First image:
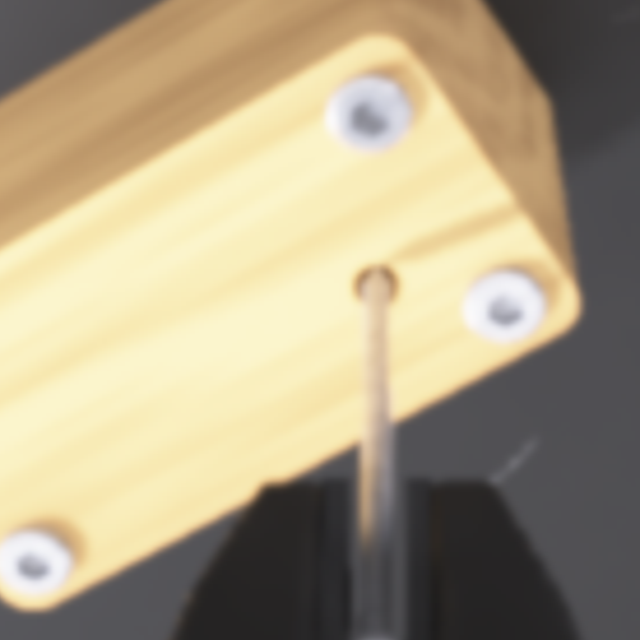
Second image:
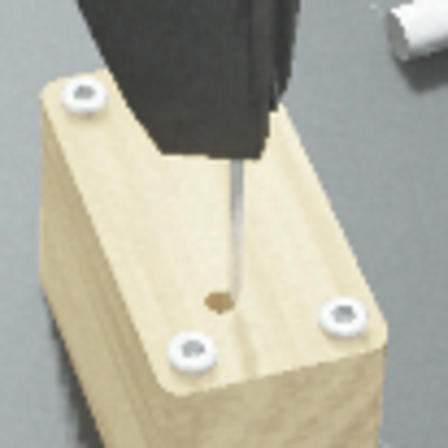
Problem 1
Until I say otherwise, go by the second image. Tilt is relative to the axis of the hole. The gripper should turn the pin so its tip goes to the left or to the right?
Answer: So the tip goes to the left.
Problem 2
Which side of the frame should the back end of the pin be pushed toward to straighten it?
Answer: Right
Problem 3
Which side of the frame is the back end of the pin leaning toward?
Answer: Left
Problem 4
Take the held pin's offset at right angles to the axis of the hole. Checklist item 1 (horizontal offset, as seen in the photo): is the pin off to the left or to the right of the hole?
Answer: Right
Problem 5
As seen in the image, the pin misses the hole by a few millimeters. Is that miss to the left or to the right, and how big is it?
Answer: To the right, 2.0 mm
